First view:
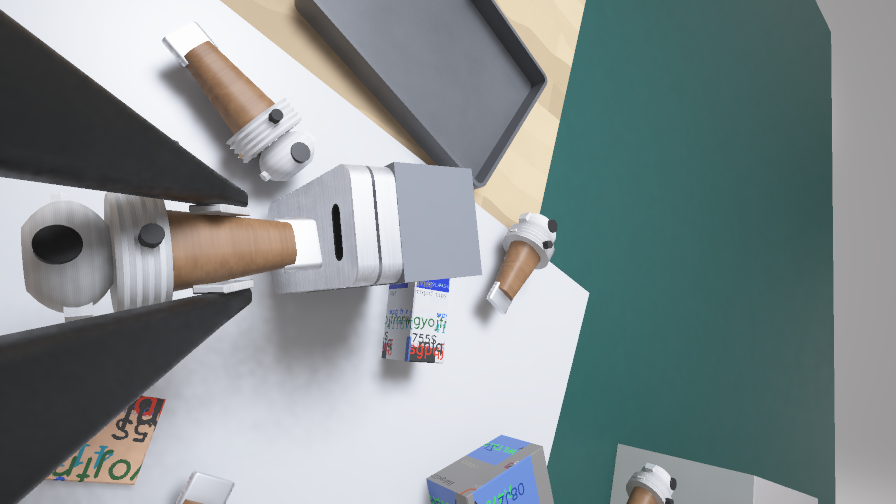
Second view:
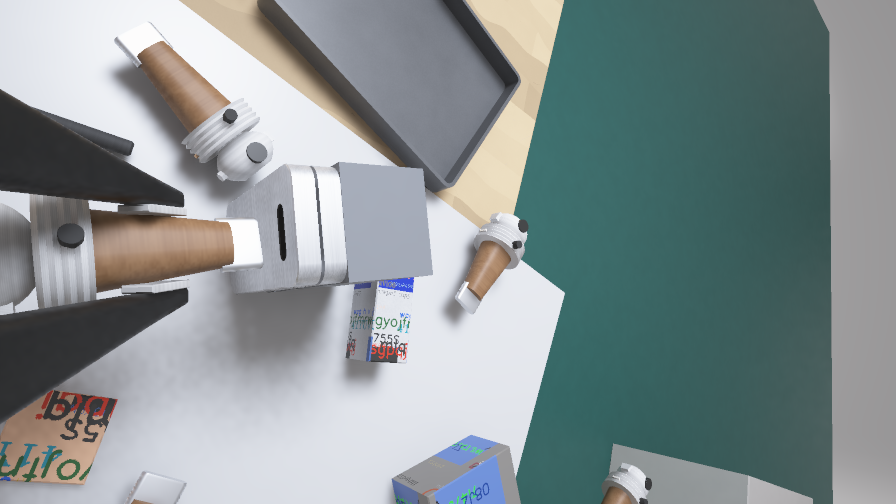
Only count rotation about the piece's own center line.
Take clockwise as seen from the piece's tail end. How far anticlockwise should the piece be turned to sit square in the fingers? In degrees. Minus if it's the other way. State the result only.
-14

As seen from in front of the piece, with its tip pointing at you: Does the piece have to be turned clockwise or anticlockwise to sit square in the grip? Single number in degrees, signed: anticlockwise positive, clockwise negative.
14

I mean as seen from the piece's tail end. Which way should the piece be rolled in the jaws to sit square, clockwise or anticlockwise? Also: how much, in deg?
14° clockwise

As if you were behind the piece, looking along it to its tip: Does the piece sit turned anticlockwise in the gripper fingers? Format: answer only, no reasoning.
Yes
